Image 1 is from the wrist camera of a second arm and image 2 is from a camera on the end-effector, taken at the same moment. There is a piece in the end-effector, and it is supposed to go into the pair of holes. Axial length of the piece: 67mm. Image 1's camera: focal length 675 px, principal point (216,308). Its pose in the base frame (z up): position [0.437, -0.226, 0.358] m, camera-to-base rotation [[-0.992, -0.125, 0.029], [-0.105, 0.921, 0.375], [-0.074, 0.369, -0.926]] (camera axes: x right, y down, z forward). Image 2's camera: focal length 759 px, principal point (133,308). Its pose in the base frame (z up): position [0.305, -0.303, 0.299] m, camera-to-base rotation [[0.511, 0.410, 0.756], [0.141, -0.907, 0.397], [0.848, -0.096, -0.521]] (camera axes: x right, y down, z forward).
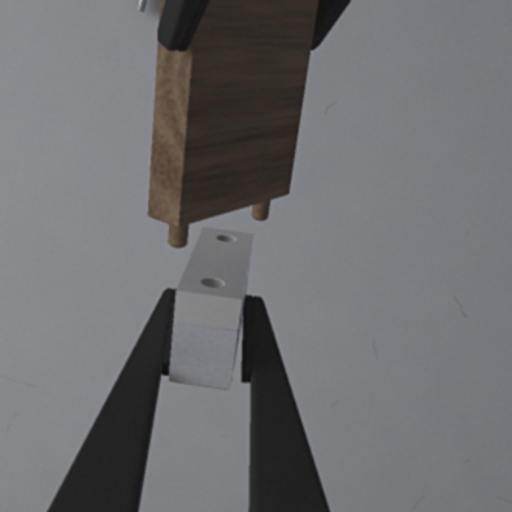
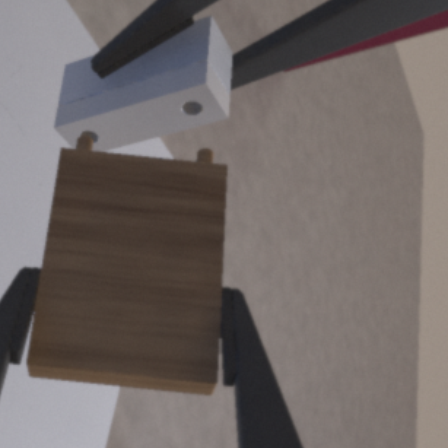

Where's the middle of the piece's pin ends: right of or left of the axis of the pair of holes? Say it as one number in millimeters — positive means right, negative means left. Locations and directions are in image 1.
0
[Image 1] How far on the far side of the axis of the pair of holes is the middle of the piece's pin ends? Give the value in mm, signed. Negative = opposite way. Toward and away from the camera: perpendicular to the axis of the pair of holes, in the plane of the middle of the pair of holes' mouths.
-3
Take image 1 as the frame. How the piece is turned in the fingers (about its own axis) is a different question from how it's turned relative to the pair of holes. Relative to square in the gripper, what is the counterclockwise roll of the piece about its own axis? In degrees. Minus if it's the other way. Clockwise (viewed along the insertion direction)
0.0
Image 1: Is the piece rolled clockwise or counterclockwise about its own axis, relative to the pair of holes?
Clockwise
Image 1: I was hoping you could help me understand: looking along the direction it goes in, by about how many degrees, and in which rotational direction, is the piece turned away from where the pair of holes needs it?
32.0° clockwise
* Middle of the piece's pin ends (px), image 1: (221,231)
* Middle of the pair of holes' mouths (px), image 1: (219,258)
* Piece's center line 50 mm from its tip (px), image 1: (245,8)
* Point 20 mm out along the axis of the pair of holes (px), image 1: (228,180)
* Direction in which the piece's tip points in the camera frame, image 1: [-0.10, 0.90, 0.43]
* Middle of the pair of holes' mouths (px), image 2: (138,123)
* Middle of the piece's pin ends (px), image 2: (145,145)
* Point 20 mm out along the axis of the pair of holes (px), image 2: (131,183)
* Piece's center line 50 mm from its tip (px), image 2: (128,312)
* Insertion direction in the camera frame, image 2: [0.10, -0.90, 0.42]
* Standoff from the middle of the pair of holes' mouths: 8 mm
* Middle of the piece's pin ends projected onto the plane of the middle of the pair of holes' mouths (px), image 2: (148,121)
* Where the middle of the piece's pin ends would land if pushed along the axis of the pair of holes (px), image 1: (218,262)
